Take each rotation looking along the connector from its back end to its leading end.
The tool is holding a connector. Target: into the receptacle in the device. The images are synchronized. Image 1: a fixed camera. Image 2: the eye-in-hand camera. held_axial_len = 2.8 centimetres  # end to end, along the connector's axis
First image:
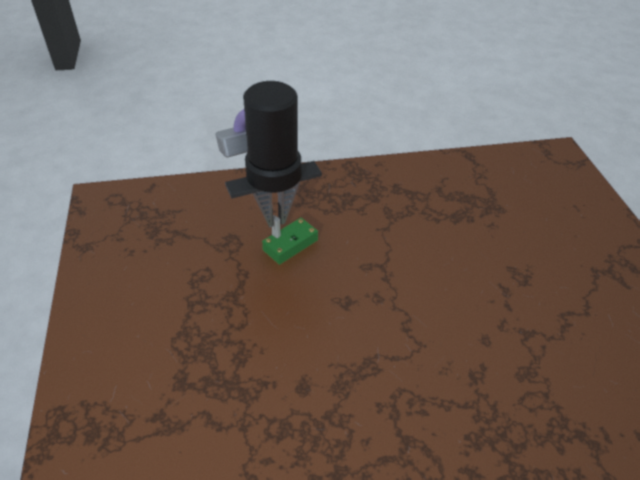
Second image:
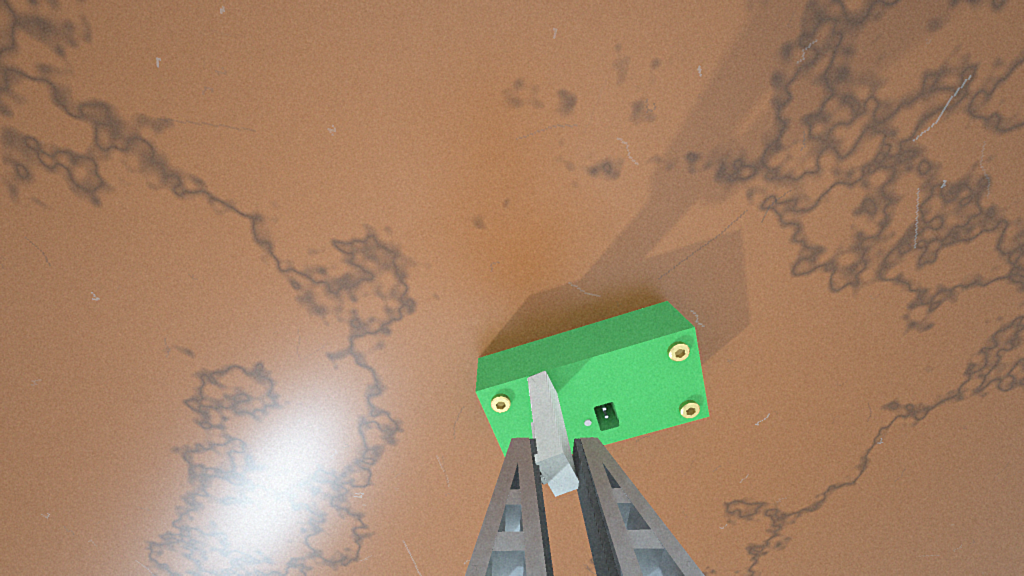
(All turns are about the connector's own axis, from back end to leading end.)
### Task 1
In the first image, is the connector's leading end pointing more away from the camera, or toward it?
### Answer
Away
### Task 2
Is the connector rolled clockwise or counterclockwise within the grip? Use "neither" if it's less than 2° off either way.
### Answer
Counterclockwise
